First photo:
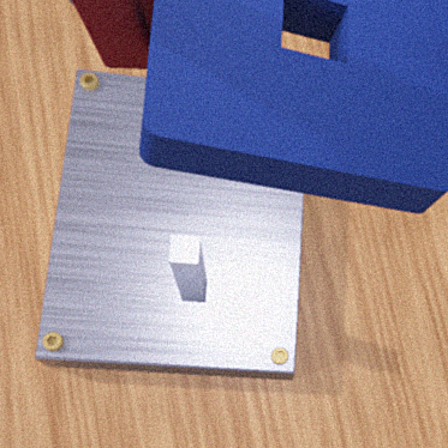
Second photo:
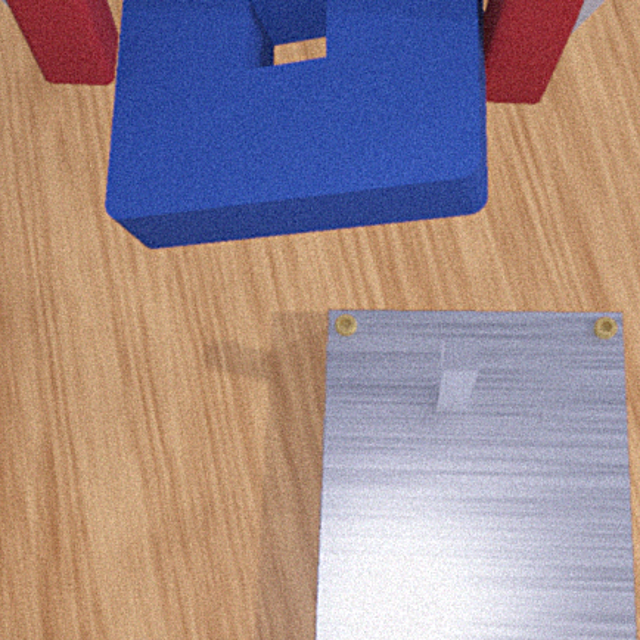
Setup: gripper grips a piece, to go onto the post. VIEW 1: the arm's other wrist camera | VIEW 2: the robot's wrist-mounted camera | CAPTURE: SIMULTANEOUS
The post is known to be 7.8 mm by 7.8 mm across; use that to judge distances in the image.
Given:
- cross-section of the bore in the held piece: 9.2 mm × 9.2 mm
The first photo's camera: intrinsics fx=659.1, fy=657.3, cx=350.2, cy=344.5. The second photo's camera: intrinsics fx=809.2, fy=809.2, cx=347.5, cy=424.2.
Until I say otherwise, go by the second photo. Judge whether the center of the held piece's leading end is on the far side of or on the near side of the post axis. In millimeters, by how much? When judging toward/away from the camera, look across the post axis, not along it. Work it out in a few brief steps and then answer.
The second photo: leading end at (309, 73), post at (461, 354)
The first photo: leading end at (298, 62), post at (184, 249)
Let g be the gap along the axis, d the offset away from the second photo's camera, and s the offset to the right in the second photo
s ≈ -25.1 mm
In the second photo it looks 28.3 mm out along the axis: 0.31 g + 0.93 d + 0.2 s = 28.3
In the first photo it looks 22.9 mm out along the axis: 0.37 g - 0.88 d + 0.3 s = 22.9
Solving: g = 93.4 mm, d = 4.7 mm
So: 4.7 mm to the far side

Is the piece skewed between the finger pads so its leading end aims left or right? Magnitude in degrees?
18° right
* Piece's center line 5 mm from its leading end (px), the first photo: (308, 41)
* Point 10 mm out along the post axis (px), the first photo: (181, 235)
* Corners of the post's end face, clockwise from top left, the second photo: (443, 337), (478, 338), (478, 370), (443, 370)
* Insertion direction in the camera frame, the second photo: [0.06, 0.22, 0.97]
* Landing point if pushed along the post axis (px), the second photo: (352, 333)
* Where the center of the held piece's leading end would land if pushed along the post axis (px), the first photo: (273, 272)

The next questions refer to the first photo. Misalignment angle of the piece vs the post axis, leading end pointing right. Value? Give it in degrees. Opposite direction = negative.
-12

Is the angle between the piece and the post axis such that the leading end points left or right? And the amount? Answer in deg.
12° left
